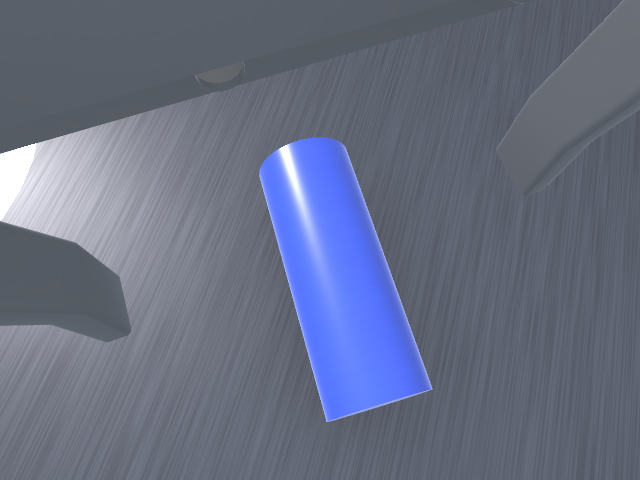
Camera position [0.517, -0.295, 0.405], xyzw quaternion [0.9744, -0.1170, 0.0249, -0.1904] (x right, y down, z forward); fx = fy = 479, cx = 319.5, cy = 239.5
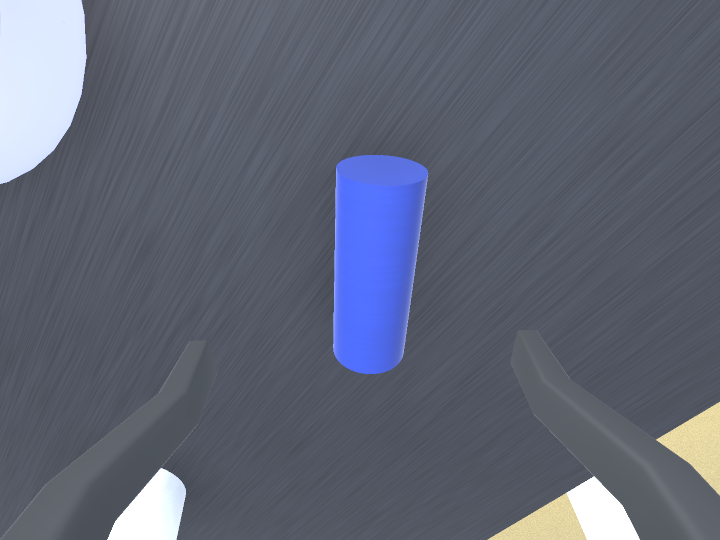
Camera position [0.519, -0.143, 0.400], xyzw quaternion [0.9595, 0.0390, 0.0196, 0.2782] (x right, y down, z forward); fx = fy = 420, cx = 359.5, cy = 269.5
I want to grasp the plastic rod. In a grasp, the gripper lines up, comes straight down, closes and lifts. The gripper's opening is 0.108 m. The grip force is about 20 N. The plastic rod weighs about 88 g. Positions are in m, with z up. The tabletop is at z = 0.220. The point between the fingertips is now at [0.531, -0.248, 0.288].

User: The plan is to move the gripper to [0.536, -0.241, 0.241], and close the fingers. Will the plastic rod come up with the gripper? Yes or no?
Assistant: Yes
